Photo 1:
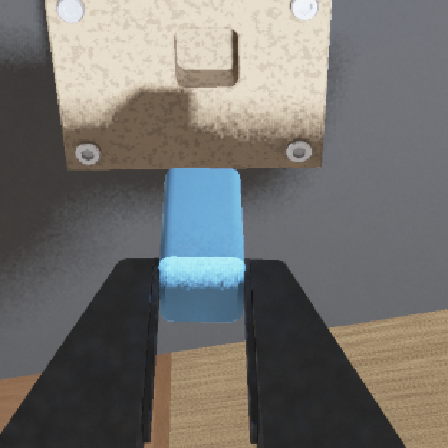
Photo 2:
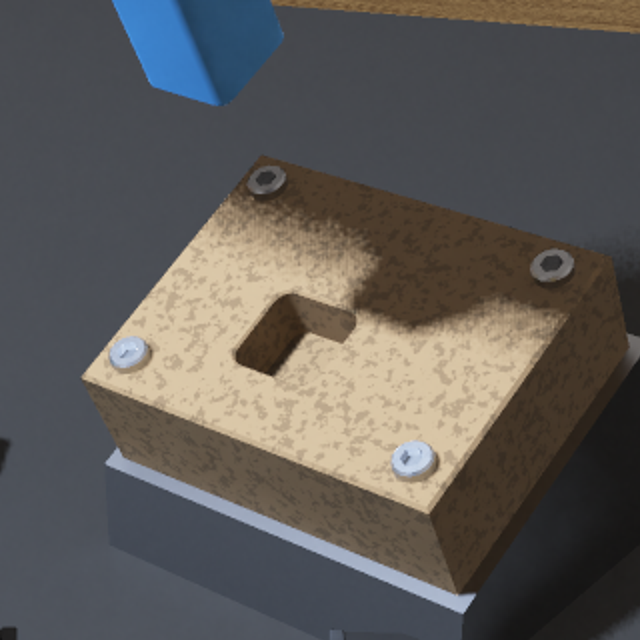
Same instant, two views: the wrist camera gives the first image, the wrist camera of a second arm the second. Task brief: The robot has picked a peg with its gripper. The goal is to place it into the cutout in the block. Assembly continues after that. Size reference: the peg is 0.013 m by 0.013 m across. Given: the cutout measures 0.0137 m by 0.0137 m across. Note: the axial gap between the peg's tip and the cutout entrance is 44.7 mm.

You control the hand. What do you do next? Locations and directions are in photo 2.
Turn the peg 2 degrees anticlockwise, as seen from its back end. Move the peg 3.5 mm to the left and 2.9 mm toward the viewer. Then guide it straight in.
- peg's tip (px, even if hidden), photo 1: [202, 196]
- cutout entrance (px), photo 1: [206, 59]
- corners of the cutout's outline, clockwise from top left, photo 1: [173, 29], [238, 29], [238, 87], [176, 88]
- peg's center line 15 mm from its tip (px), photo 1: [202, 247]
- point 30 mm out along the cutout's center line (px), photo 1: [203, 132]
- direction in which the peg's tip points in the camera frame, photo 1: [-0.01, -0.59, 0.81]
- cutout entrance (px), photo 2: [295, 336]
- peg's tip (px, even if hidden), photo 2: [218, 64]
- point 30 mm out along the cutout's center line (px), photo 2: [231, 178]
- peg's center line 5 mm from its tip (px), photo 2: [205, 32]
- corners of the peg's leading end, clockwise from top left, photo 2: [211, 23], [281, 42], [226, 107], [156, 86]
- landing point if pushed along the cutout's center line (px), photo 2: [313, 313]
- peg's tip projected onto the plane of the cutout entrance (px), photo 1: [206, 78]
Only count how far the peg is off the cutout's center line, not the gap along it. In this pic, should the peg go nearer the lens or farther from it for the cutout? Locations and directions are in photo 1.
Nearer
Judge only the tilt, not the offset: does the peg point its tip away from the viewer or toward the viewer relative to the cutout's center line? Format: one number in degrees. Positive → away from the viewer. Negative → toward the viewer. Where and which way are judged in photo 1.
+1
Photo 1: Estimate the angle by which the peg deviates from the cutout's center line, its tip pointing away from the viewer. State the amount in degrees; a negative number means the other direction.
+1
